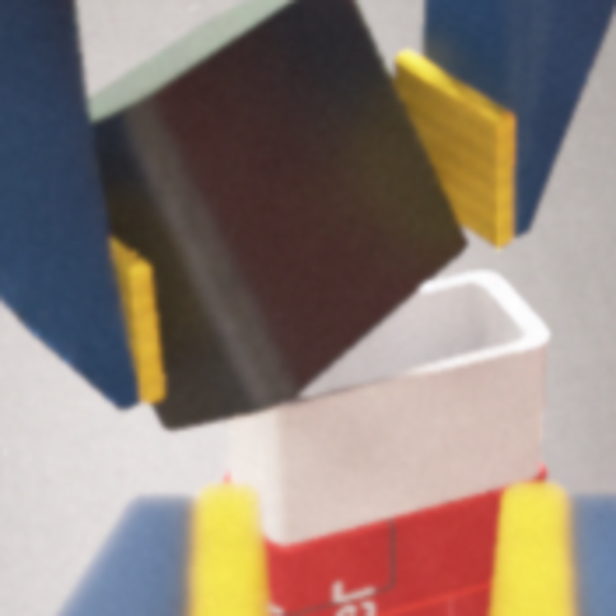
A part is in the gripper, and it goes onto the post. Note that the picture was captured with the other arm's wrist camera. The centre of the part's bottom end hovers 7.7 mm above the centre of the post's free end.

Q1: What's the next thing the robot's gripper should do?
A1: Tilt the part's back end 25 degrees right and 18 degrees towards the camera, pivoting on its lower end. Twist it 34 degrees clockwise, as seen from its back end. Move the part 6.8 mm right and 11.2 mm away from the camera. Then push it straight on.
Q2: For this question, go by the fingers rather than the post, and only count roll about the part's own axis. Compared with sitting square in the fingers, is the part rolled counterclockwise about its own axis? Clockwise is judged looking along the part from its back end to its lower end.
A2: yes
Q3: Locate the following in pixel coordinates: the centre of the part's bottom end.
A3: (320, 335)
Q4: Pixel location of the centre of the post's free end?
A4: (385, 337)
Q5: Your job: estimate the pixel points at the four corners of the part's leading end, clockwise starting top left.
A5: (148, 439), (350, 272), (485, 235), (284, 409)
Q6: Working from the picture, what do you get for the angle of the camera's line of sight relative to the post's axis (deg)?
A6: 57 degrees
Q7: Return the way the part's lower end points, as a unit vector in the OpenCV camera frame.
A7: [0.43, 0.83, 0.36]
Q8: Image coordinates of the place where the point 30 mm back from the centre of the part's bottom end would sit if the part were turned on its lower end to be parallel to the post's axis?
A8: (313, 63)
